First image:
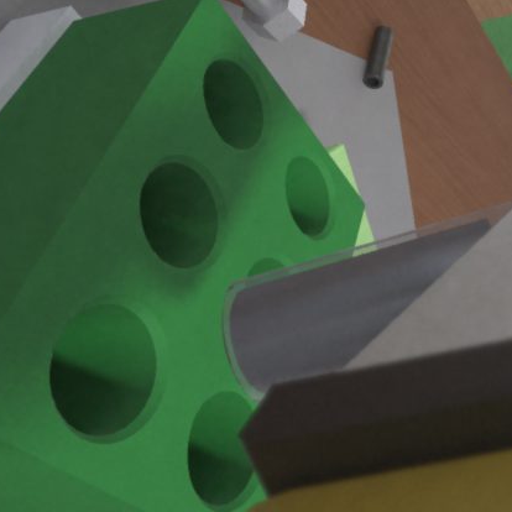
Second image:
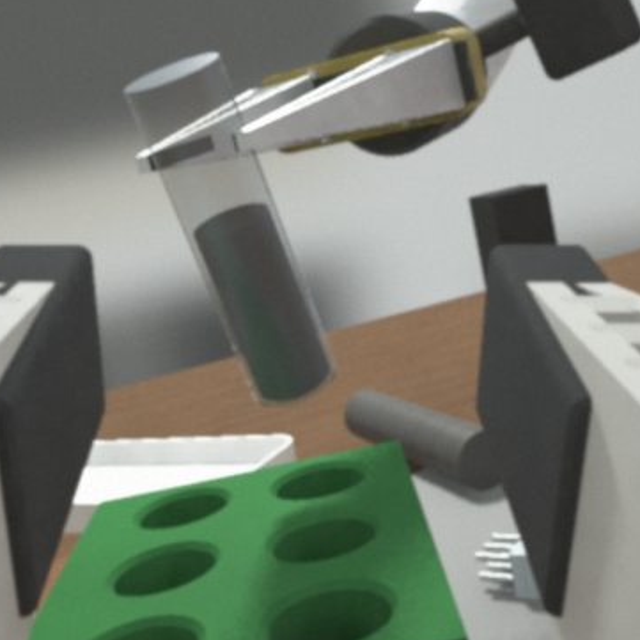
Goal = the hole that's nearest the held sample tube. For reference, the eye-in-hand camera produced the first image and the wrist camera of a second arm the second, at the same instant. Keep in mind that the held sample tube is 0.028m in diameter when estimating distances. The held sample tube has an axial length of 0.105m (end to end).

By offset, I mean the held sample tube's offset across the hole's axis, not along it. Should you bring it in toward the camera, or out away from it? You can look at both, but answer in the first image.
In toward the camera
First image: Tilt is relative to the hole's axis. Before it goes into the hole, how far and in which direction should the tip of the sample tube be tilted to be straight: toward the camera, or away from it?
15° away from the camera
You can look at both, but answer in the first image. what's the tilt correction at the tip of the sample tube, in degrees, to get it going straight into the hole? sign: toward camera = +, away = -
-15°
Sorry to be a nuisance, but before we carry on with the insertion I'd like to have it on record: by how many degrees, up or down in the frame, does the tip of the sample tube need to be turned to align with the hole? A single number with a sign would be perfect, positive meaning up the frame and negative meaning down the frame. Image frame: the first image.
+8°
